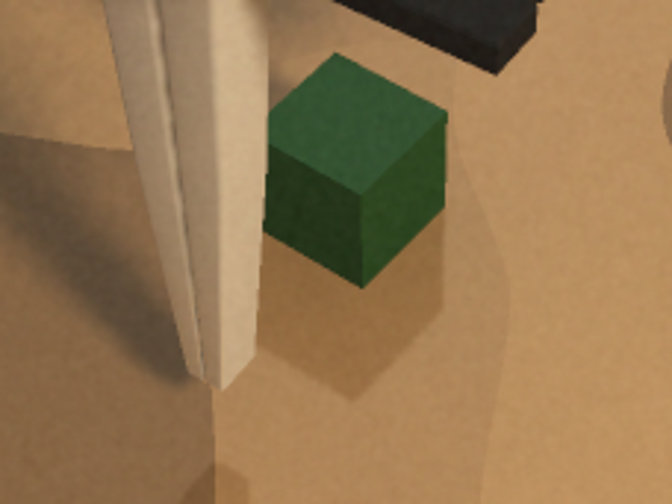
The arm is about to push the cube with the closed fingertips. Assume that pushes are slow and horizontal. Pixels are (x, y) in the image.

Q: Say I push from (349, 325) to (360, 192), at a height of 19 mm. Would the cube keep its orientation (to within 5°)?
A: No
